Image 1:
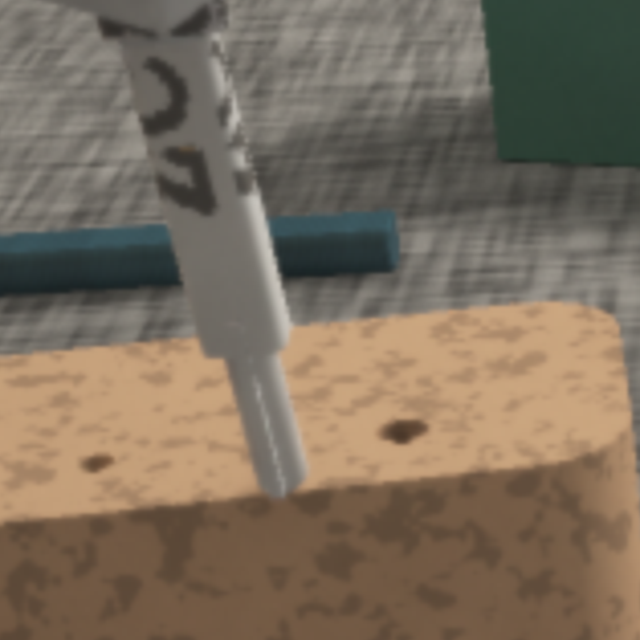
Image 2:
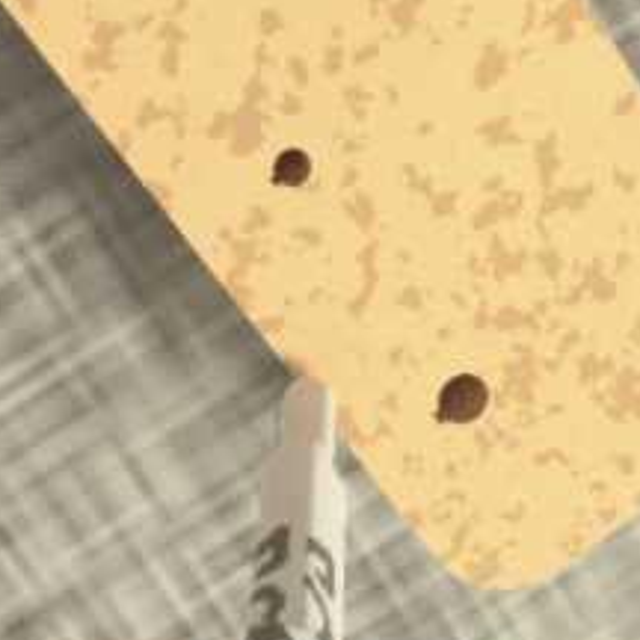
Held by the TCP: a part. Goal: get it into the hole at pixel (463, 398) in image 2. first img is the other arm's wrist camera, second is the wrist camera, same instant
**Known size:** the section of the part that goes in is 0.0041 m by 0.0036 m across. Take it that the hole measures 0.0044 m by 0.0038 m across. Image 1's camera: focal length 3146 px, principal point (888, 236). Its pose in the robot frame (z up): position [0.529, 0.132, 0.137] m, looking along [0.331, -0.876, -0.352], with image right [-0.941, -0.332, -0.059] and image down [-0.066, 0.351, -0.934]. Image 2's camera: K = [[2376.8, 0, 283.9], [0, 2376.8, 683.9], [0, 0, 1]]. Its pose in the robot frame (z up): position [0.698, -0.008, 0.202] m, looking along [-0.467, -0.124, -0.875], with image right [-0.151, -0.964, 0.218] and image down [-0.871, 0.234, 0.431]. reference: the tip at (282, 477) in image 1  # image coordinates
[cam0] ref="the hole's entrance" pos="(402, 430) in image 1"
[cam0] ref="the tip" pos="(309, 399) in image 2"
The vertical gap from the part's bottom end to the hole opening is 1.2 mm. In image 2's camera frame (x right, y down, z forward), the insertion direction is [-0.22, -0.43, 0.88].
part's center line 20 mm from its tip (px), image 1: (221, 241)
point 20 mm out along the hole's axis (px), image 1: (369, 164)
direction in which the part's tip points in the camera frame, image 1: [0.08, 0.80, 0.59]
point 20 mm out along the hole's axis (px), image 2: (551, 500)
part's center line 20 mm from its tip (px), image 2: (301, 536)
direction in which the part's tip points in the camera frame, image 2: [0.03, -0.53, 0.85]
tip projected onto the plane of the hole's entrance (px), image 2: (305, 393)
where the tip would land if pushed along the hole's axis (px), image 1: (285, 493)
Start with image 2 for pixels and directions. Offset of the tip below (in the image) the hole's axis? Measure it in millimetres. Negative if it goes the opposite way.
-1.3
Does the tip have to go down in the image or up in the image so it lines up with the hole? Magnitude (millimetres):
down, 1.3 mm
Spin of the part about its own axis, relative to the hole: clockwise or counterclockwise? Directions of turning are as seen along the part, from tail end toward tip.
clockwise
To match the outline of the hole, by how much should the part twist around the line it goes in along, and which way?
Anticlockwise, 7°.
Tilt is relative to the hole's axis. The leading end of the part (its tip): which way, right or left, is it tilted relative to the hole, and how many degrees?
Right, 14°
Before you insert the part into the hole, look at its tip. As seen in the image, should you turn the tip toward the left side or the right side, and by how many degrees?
The left side, 14 degrees
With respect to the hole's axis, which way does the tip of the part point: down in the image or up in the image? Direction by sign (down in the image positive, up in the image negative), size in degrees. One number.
-6
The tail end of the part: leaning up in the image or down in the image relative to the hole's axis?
down
